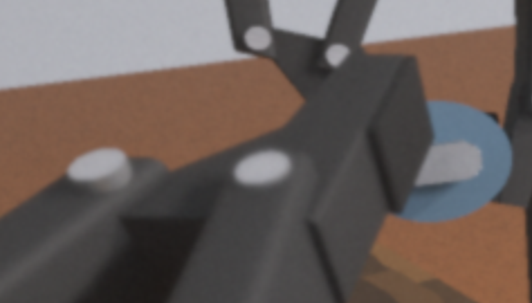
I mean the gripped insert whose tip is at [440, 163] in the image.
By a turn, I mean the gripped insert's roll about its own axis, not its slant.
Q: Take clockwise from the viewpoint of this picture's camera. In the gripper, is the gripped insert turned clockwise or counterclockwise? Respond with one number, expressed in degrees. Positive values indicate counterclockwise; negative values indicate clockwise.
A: +17

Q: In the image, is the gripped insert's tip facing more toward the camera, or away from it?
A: toward

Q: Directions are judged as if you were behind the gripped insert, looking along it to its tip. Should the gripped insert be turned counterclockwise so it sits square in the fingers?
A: yes
